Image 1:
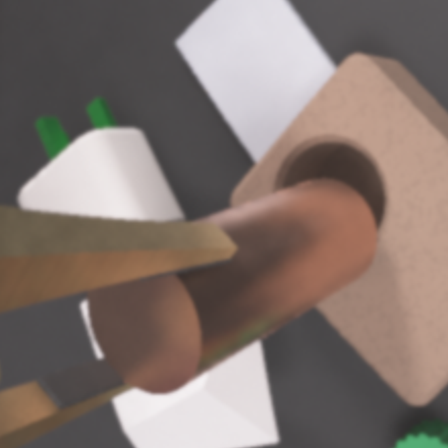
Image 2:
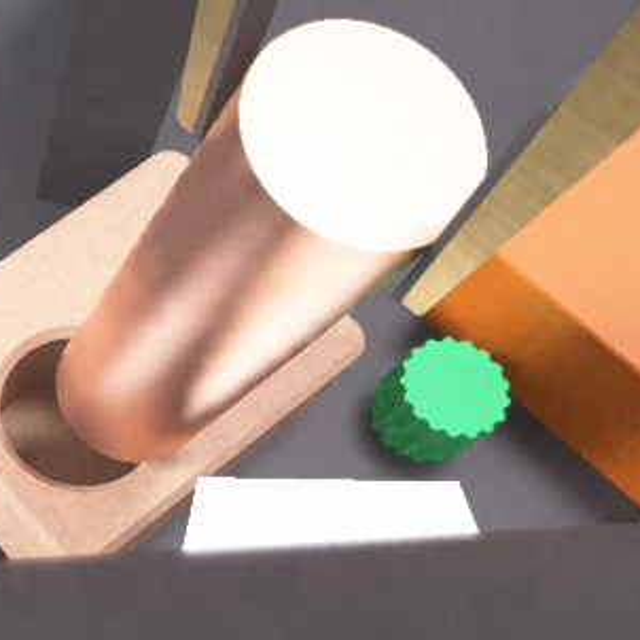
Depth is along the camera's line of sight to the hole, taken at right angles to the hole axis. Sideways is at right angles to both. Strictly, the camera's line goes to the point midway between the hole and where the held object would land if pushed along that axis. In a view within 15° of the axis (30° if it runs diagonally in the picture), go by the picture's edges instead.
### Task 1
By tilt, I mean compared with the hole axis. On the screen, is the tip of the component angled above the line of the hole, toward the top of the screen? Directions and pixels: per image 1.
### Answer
Yes
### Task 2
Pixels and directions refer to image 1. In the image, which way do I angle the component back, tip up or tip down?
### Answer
Tip down
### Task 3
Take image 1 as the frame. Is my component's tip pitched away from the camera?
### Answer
No.
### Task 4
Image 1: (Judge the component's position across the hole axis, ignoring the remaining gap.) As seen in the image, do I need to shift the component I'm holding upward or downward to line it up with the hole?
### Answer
upward
